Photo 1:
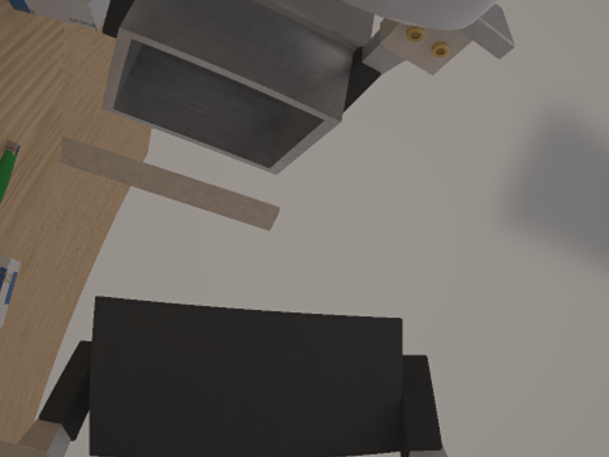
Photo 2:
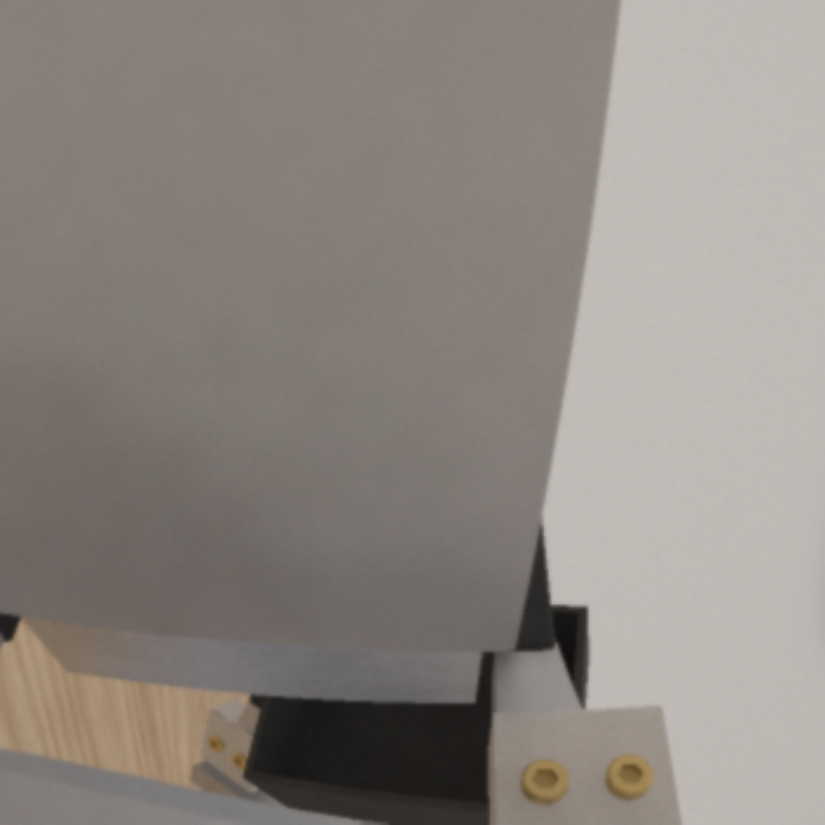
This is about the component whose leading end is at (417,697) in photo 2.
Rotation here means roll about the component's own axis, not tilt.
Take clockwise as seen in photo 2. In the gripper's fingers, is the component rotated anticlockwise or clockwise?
Anticlockwise
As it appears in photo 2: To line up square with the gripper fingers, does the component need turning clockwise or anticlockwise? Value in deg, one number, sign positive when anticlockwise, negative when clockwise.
-23.6
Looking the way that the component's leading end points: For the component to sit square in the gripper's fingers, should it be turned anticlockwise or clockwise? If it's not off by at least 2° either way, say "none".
Anticlockwise
